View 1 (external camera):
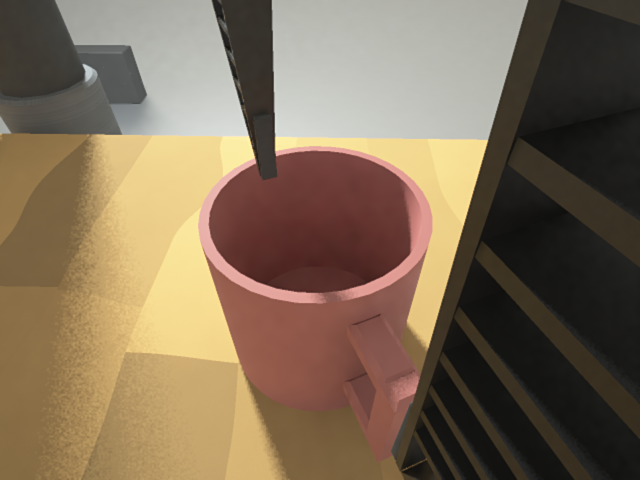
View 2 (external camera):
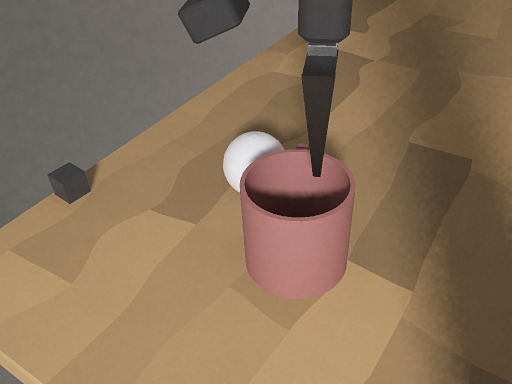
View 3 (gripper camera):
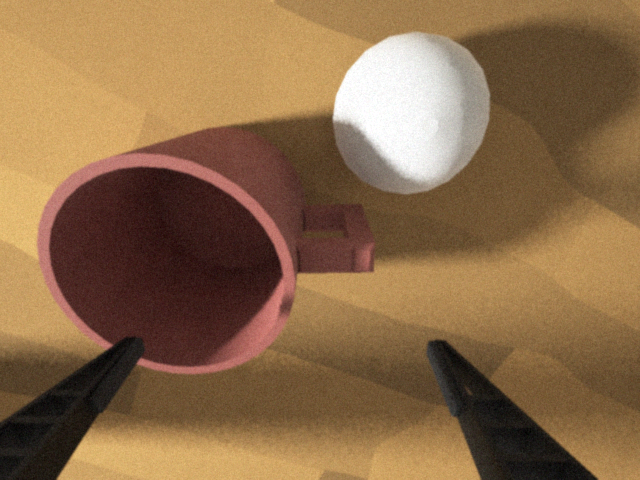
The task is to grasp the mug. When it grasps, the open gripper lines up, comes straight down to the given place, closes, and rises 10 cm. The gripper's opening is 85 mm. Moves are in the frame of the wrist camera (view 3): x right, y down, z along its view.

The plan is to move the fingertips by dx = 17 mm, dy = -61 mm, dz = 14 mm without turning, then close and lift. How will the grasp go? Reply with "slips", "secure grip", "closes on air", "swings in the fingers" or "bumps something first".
bumps something first

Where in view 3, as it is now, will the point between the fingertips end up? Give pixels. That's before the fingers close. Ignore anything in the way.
(340, 154)

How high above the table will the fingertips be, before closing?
53 mm
